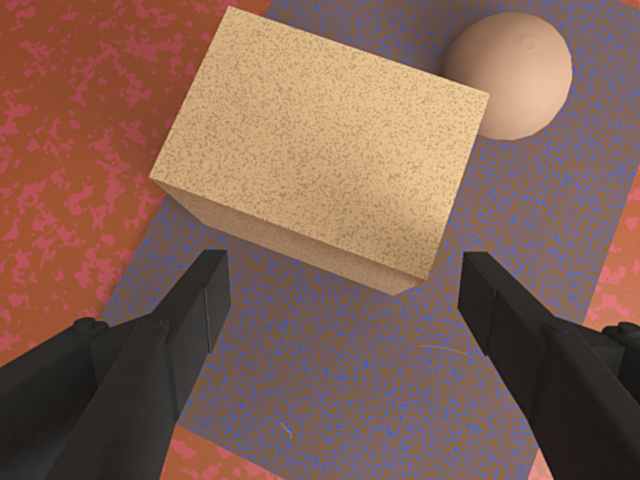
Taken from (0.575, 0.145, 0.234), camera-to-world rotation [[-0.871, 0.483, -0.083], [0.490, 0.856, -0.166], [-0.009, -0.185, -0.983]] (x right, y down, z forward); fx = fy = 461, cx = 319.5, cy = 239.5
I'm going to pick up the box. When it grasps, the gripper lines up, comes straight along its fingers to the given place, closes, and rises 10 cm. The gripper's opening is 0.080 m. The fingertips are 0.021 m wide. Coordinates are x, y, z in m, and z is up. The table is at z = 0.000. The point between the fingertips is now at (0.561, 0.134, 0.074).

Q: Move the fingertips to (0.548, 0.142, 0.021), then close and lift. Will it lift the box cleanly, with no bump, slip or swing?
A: No.

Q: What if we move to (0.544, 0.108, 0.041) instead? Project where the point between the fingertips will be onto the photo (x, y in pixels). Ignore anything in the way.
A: (343, 214)

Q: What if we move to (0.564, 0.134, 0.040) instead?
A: (334, 291)

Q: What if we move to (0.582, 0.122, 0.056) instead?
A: (279, 284)

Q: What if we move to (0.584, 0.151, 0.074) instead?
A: (309, 356)

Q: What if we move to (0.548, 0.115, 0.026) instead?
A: (343, 240)

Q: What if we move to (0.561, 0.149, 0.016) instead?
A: (354, 319)

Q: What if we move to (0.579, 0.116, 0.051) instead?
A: (281, 269)
